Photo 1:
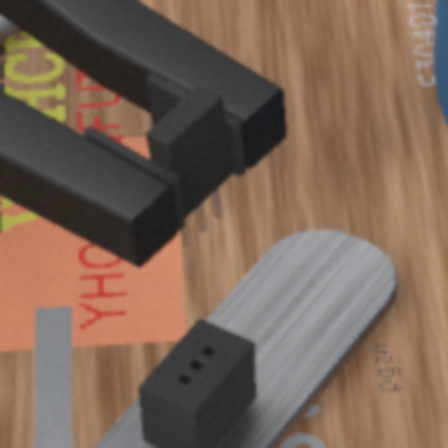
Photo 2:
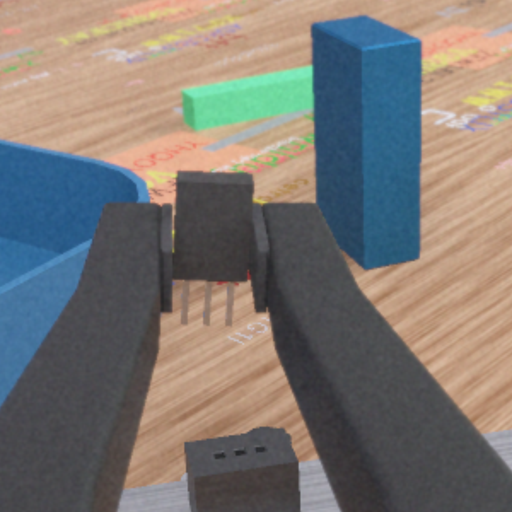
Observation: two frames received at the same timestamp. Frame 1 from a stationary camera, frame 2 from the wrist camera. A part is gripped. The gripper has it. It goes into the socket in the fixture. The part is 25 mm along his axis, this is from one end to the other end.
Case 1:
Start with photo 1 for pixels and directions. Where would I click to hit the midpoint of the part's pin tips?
(202, 230)
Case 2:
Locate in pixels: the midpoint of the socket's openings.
(197, 364)
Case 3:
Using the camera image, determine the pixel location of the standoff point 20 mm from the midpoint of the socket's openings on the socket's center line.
(192, 272)
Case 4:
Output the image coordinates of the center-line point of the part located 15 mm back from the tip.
(191, 161)
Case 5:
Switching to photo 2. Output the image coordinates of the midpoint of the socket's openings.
(240, 451)
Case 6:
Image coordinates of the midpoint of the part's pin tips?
(206, 324)
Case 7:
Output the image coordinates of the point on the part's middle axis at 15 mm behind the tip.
(211, 236)
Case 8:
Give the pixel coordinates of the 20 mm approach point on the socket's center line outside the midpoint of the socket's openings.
(233, 347)
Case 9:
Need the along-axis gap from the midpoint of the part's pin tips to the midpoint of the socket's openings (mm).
25
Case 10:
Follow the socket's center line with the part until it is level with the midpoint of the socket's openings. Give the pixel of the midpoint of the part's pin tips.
(216, 457)
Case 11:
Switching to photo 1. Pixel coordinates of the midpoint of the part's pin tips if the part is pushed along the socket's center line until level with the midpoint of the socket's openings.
(208, 346)
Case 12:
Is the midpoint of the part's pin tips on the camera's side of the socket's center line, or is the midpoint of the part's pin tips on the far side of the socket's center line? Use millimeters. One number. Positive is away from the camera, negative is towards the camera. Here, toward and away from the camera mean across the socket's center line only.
4
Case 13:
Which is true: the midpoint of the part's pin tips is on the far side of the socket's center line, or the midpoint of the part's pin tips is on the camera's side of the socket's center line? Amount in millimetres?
4 mm to the far side
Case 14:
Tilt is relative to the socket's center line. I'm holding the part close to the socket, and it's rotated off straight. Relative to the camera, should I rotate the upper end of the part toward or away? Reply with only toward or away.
away
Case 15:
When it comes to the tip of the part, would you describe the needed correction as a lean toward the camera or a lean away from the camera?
Toward
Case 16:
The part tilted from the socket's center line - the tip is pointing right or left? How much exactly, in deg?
4° right
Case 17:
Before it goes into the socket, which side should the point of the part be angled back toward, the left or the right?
It should be angled back toward the left.
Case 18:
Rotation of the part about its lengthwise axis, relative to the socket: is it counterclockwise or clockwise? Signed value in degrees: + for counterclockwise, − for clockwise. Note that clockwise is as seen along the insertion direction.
-8
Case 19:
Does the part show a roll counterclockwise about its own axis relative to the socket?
no
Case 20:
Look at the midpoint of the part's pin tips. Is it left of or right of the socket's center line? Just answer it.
right
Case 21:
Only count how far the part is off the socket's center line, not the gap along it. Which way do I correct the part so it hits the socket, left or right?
left
